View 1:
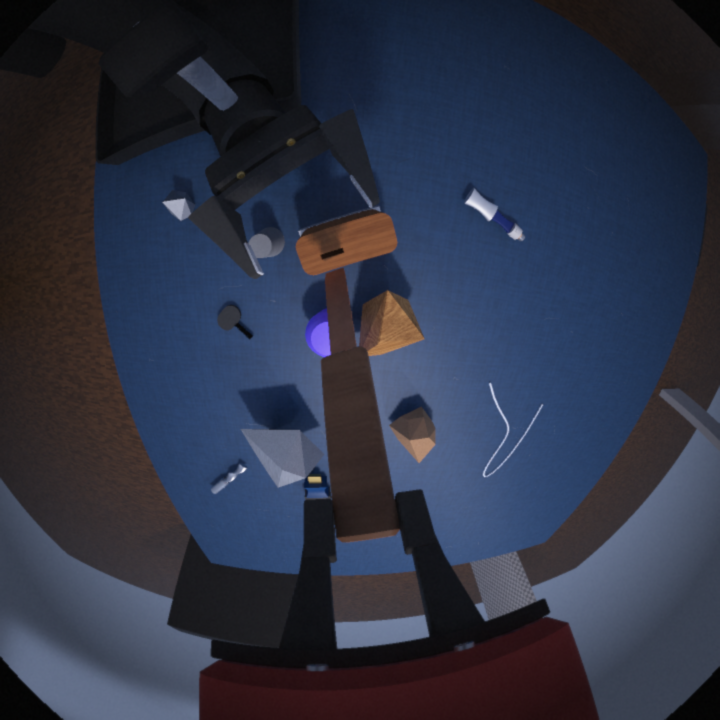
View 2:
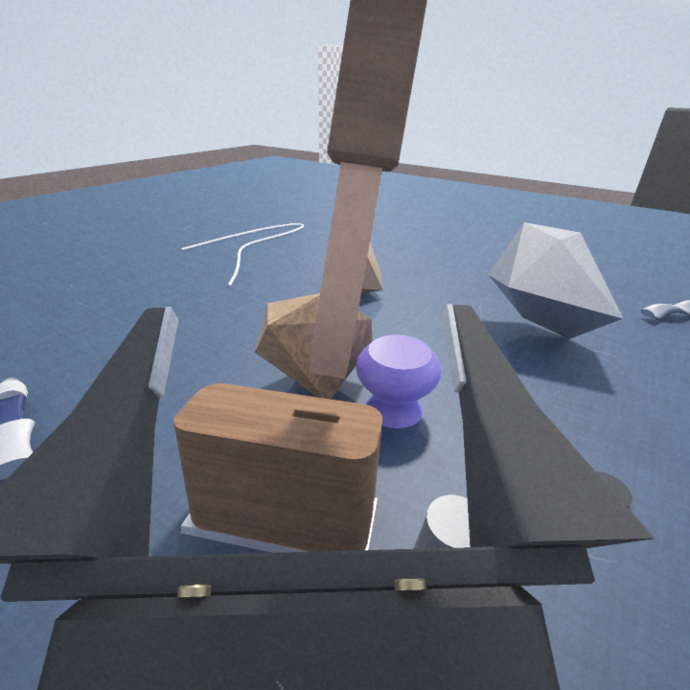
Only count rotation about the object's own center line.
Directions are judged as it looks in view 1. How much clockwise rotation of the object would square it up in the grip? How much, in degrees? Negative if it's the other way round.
19.3
